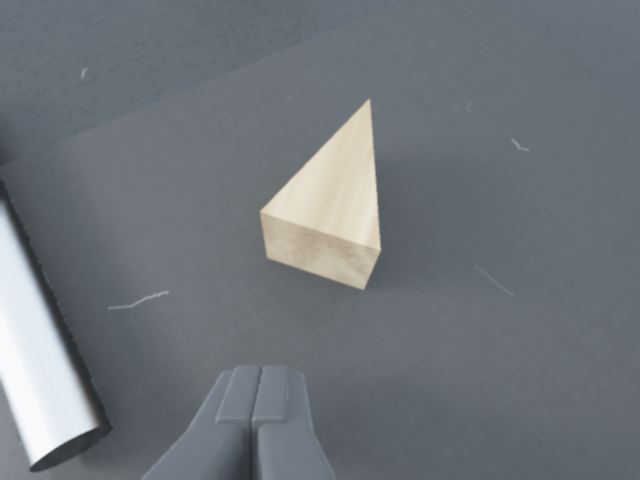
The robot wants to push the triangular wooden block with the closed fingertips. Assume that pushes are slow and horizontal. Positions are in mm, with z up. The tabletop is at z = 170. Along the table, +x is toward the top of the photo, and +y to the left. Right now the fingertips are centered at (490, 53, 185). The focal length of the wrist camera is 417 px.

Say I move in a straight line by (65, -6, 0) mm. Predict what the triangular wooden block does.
It slides, and turns clockwise by about 25° (seen from above).

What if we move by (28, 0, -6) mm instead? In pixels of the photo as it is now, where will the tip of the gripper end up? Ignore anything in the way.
(269, 315)
